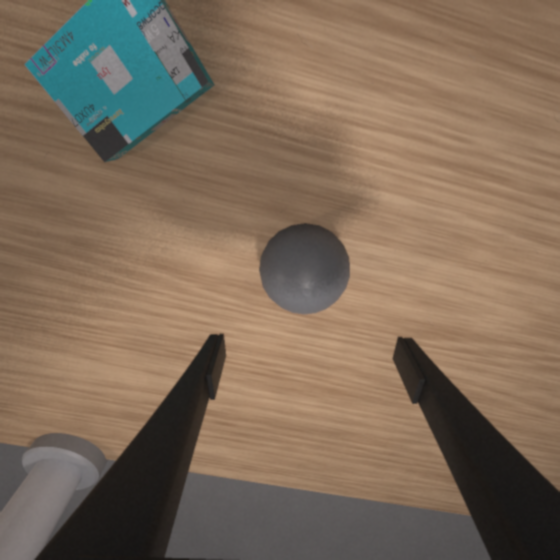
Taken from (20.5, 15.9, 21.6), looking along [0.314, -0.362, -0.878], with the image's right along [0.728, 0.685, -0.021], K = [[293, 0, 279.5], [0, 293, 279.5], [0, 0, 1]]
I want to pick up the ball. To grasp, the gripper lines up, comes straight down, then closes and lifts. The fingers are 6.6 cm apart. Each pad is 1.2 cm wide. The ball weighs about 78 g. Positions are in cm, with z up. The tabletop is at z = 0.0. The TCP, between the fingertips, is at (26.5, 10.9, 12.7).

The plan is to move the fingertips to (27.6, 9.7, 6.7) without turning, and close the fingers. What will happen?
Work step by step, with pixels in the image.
Open fingertips: (246, 298) and (356, 299)
Their height above the table: 6.7 cm
Way in: clear.
Between the pads: nothing. They close 0.4 cm short of it.
Answer: The fingers miss it, and close on air.

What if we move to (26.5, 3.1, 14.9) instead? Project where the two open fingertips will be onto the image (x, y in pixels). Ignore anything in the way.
(101, 481) and (257, 485)

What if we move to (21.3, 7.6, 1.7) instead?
(167, 226) and (260, 227)
